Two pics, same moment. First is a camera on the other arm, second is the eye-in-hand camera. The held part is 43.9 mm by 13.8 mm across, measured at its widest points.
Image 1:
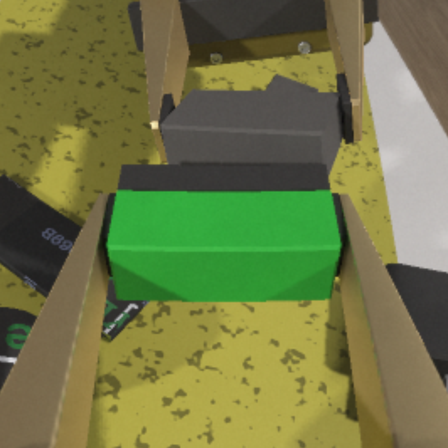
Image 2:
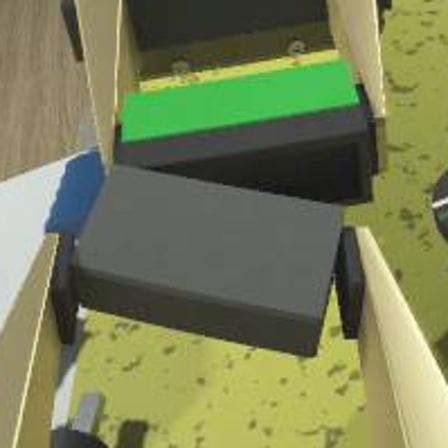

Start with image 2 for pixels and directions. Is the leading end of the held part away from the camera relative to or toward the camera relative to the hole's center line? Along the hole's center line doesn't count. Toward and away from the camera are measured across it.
toward
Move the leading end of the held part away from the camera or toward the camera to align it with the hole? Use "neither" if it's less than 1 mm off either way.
away
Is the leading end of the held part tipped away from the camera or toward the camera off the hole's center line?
toward
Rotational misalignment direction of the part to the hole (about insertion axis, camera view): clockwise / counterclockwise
clockwise
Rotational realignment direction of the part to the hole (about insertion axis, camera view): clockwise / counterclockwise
counterclockwise
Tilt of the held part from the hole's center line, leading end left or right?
right
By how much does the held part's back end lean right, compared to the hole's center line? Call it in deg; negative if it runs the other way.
-19
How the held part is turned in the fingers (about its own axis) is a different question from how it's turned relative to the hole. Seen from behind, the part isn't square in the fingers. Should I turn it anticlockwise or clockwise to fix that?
clockwise
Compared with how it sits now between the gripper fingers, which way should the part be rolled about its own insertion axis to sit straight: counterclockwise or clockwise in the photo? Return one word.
clockwise
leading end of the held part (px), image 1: x=241, y=153
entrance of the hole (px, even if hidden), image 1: x=223, y=192
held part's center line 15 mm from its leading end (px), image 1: x=257, y=127
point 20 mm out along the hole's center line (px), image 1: x=223, y=142
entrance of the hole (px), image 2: x=250, y=189
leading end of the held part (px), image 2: x=228, y=206
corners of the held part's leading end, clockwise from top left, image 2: x=118, y=164, x=341, y=206, x=336, y=245, x=125, y=204
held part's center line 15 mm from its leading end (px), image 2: x=206, y=270
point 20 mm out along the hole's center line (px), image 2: x=258, y=259
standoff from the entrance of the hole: 9.6 mm
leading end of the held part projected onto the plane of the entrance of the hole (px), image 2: x=225, y=174
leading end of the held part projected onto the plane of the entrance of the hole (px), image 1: x=241, y=178
